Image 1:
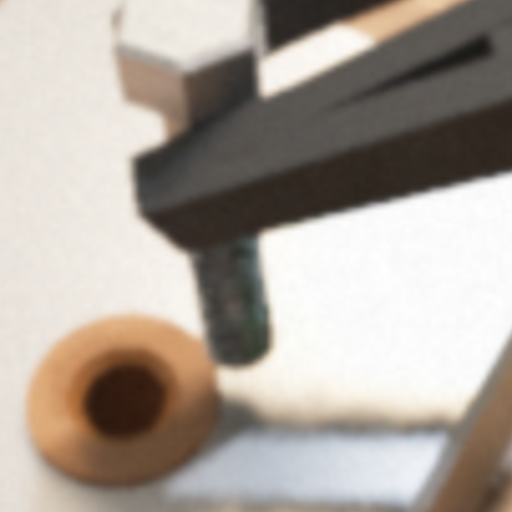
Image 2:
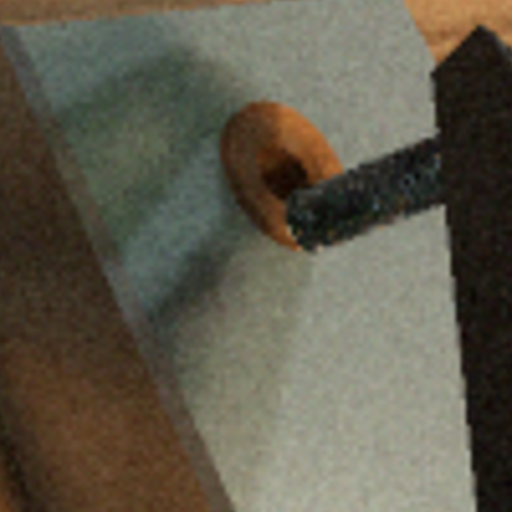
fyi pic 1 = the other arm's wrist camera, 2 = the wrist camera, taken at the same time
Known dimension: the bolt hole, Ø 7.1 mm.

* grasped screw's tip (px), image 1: [241, 345]
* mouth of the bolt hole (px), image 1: [123, 394]
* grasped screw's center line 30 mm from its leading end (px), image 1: [191, 50]
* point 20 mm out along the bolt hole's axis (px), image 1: [86, 254]
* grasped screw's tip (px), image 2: [302, 223]
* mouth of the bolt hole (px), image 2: [291, 171]
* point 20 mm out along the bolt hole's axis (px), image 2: [441, 73]
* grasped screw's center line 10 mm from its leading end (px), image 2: [393, 187]
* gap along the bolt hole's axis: 4.5 mm
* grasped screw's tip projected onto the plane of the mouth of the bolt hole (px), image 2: [270, 244]
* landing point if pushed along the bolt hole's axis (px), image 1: [245, 374]
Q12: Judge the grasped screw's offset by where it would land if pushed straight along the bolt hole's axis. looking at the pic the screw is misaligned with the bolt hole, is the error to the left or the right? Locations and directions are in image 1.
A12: to the right
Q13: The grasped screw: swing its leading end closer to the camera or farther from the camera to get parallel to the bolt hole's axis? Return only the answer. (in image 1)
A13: farther
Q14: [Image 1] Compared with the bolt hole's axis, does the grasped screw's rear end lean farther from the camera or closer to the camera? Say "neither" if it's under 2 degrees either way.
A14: farther
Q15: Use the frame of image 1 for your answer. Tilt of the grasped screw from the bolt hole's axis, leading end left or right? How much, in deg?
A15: 0 degrees
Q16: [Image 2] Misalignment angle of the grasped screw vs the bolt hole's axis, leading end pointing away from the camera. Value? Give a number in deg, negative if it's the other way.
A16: -6
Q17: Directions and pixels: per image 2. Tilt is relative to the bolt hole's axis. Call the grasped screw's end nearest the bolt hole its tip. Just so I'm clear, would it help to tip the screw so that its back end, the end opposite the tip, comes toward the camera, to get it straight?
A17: Yes
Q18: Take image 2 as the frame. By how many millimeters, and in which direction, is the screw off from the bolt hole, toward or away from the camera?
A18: 8.8 mm toward the camera
